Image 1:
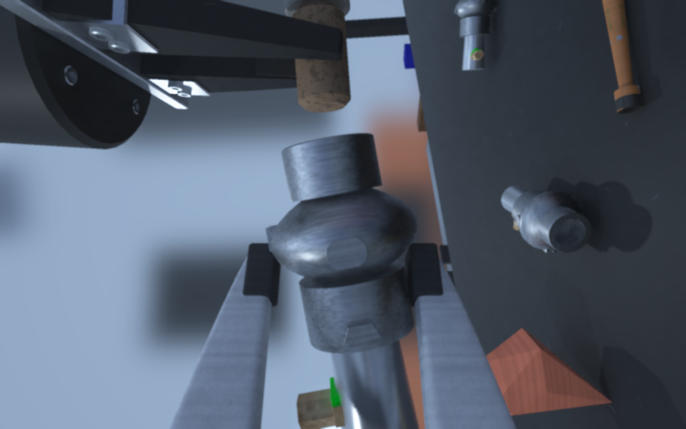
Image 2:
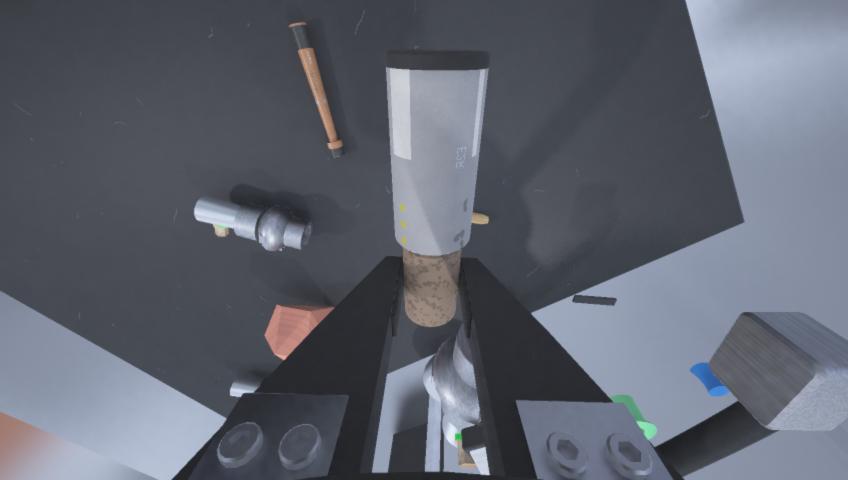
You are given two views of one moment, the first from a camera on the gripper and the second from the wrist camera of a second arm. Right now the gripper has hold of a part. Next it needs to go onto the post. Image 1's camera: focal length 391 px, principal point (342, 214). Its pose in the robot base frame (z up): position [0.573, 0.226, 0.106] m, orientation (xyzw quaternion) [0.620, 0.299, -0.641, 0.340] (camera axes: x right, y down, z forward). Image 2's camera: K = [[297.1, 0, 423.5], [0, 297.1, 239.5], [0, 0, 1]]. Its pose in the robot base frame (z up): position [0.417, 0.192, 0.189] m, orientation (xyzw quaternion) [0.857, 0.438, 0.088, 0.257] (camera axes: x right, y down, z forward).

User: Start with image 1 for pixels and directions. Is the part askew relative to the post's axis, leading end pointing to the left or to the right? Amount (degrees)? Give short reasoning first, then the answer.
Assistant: Leading end at (327, 143)
50 mm back along its center line: (361, 328)
If it were straight, that would be at (341, 333)
The difference has a component of 20.2 px to the right
At about 3.76 px/mm, that's 20.2 / 3.76 = 5.4 mm
Its tail end leans asin(5.4 / 50) = 6° that way, so its leading end points to the left
So: 6° left
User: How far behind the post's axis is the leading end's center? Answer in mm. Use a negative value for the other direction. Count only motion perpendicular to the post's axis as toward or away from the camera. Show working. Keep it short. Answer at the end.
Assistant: Image 1: leading end at (327, 143), post at (325, 107)
Image 2: leading end at (490, 340), post at (430, 311)
Let g be the gap along the axis, d the offset away from image 1's camera, and s the offset to the right in image 1
s ≈ -0.2 mm
In image 1 it looks 9.1 mm out along the axis: 0.97 g + 0.24 d = 9.1
In image 2 it looks 22.0 mm across the axis (right is positive): -1.0 d - 0.04 s = 22.0
Solving: g = 14.8 mm, d = -22.0 mm
So: -22.0
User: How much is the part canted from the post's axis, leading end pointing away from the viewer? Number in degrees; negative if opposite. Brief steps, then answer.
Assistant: If it were straight, the part would be seen about 81° from end-on
It's seen about 83° from end-on
Its tail end leans 83 - 81 = 2° away from the viewer, so its leading end points toward the viewer
So: -2
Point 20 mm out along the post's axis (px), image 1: (330, 170)
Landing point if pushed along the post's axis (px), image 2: (496, 311)
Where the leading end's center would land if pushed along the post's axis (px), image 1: (322, 86)
